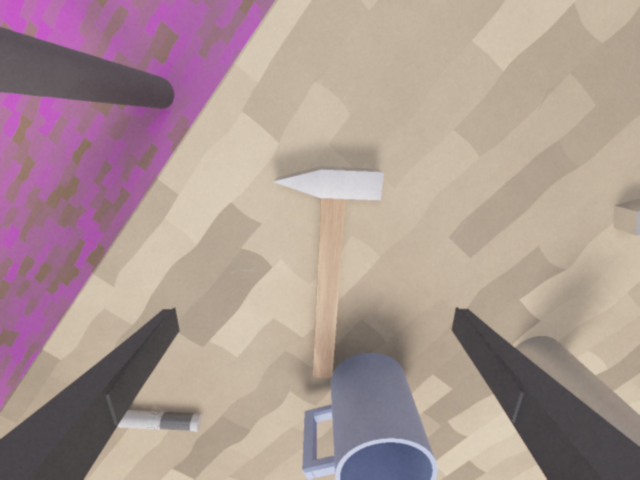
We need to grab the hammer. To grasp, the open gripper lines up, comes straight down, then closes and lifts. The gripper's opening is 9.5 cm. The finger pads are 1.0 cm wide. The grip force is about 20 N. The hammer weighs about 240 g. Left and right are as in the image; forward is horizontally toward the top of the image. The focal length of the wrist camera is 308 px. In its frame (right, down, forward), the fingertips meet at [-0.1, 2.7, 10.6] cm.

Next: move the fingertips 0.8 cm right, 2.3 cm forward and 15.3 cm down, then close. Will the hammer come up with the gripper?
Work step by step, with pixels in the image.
Open fingertips: [265, 178] and [386, 178]
Their height above the table: 0.2 cm
Way in: clear.
The fingers overlap it by 1.8 cm from their tips.
Width at the pads: 7.9 cm
Once gripped, the pads press on it head-on.
Weight: about 240 g
Center of mass: [336, 198], 2.1 cm horizontally from the middle of where it's gripped
The pads can hold that.
Answer: Yes

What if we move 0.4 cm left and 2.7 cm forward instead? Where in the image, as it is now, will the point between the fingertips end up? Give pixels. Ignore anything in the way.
[304, 244]

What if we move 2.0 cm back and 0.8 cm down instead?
[316, 349]
